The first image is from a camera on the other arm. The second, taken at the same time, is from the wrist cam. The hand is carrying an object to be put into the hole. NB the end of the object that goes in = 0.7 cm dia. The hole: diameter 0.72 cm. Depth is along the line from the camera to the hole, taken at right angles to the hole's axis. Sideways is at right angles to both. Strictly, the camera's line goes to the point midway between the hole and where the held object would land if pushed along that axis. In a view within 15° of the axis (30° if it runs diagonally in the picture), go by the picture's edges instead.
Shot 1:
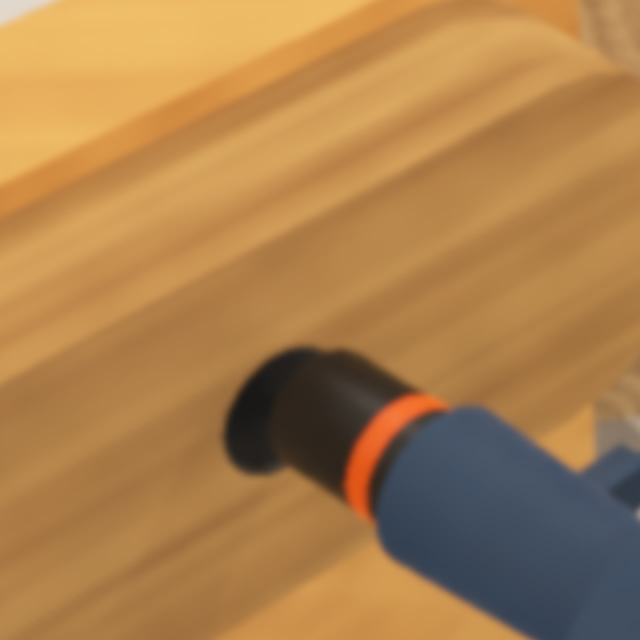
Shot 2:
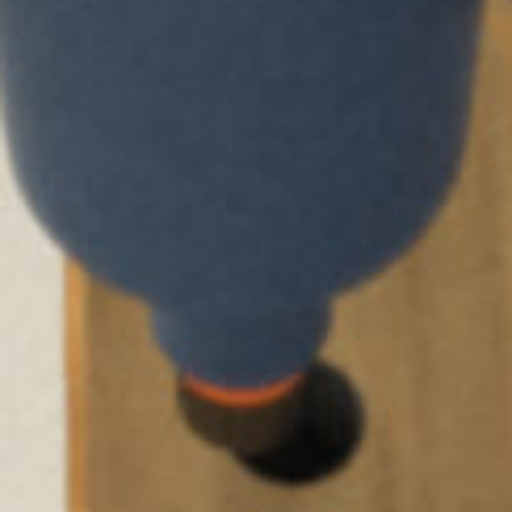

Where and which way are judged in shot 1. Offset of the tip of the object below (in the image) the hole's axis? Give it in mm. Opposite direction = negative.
-1.3

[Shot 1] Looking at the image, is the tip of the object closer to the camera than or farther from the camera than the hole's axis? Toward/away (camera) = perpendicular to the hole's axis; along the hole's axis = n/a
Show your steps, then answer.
Shot 1: tip at (318, 406), hole at (282, 411)
Shot 2: tip at (243, 396), hole at (293, 419)
Let g be the gap along the axis, d the offset away from shot 1's camera, and s the offset downward in shot 1
s ≈ -1.3 mm
In shot 1 it looks 1.3 mm out along the axis: 0.77 g + 0.64 d = 1.3
In shot 2 it looks -2.7 mm across the axis (right is positive): 0.78 d + 0.62 s = -2.7
Solving: g = 3.7 mm, d = -2.4 mm
=> closer

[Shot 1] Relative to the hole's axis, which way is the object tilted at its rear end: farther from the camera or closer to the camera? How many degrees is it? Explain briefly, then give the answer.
If it were straight, the object would be seen about 51° from end-on
It's seen about 52° from end-on
Its rear end leans 52 - 51 = 1° farther from the camera, so its tip points closer to the camera
=> farther, 1°

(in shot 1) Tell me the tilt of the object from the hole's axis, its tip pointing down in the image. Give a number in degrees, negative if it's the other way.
3
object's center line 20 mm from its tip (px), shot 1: (593, 583)
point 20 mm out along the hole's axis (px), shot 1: (532, 598)
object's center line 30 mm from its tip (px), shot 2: (234, 59)
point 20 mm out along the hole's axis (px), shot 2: (302, 245)
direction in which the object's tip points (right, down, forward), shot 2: [0.02, 0.32, 0.95]
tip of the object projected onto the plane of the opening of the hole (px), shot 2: (243, 424)
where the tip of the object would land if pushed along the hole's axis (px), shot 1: (274, 374)
